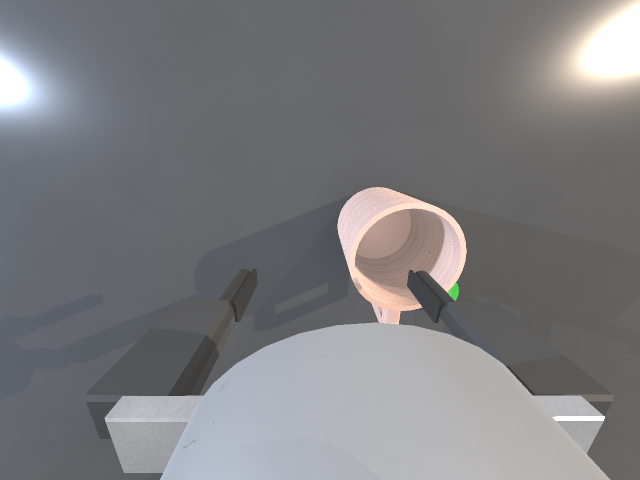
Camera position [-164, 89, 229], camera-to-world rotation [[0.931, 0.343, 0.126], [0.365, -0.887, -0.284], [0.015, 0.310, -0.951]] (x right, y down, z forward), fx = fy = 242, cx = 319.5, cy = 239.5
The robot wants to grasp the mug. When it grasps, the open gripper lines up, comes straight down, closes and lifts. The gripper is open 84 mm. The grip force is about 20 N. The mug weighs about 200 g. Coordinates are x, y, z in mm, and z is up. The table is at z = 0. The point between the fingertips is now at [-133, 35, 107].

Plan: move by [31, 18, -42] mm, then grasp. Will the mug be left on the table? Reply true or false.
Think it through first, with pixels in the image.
Open fingertips: [319, 242] and [436, 244]
Their height above the table: 65 mm
Way in: a finger hits the mug at [459, 250].
Answer: true

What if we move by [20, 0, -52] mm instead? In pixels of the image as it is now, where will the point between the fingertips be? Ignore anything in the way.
[352, 254]

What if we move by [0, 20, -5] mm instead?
[345, 242]

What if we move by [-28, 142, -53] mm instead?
[374, 15]

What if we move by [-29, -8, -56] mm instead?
[290, 240]

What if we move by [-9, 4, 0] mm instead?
[320, 264]

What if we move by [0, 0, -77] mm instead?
[326, 236]
